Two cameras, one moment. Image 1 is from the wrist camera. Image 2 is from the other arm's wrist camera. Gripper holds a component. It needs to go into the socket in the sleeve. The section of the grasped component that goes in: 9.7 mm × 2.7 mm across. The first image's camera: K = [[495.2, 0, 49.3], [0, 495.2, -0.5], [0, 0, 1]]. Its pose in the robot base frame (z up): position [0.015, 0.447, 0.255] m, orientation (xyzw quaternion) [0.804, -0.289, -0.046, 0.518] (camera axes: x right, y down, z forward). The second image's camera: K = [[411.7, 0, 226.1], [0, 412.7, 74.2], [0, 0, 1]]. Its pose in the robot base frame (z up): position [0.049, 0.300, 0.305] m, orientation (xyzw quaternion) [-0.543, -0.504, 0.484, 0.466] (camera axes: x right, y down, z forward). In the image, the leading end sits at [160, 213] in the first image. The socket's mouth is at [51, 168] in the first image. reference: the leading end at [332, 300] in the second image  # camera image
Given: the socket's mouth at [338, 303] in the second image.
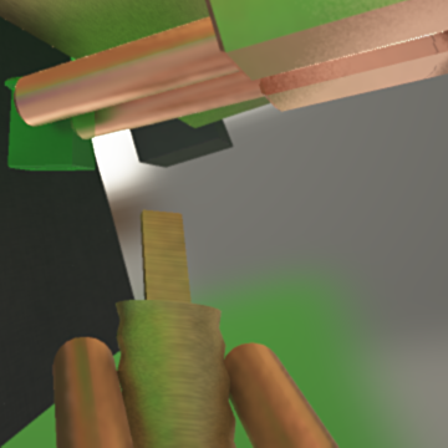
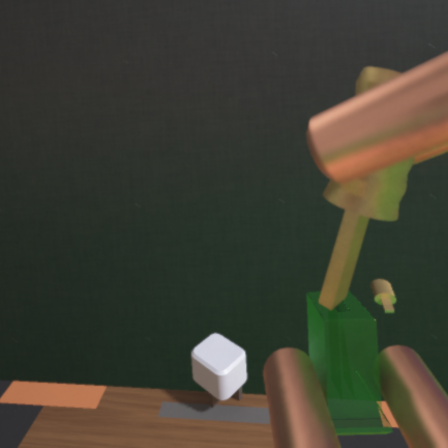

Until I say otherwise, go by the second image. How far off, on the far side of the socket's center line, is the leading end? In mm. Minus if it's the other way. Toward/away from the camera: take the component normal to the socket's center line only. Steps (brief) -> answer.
The second image: leading end at [332, 300], socket at [338, 303]
The first image: leading end at [160, 213], socket at [51, 168]
Let g be the gap along the axis, d the offset away from the second image's camera, and s the offset to the right in the second image
s ≈ -1.3 mm
In the second image it looks 0.5 mm out along the axis: 0.95 g + 0.33 d = 0.5
In the first image it looks 26.9 mm across the axis (right is positive): -0.96 d - 0.29 s = 26.9
Solving: g = 10.1 mm, d = -27.6 mm
Final answer: -27.6
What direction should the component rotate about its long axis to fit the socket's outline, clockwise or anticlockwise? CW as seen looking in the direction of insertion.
Anticlockwise
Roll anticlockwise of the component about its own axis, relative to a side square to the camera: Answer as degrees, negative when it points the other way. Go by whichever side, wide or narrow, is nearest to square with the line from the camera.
-13
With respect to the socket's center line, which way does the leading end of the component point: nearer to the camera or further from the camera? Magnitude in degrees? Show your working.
If it were straight, the component would be seen about 71° from end-on
It's seen about 69° from end-on
Its tail end leans 71 - 69 = 2° nearer to the camera, so its leading end points further from the camera
Final answer: Further, 2°
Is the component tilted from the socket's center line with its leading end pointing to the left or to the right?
Left
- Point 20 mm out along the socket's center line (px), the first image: [49, 253]
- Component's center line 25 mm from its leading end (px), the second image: [367, 181]
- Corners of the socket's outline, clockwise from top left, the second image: [327, 297], [338, 296], [350, 311], [337, 311]
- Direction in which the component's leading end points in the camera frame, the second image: [-0.30, 0.95, -0.04]
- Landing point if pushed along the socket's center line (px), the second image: [335, 355]
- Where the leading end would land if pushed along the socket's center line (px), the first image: [158, 169]
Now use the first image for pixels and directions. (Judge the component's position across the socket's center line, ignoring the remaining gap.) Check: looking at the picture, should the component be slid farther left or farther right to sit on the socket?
Farther left
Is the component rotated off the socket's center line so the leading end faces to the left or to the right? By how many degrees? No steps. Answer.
Right, 1°
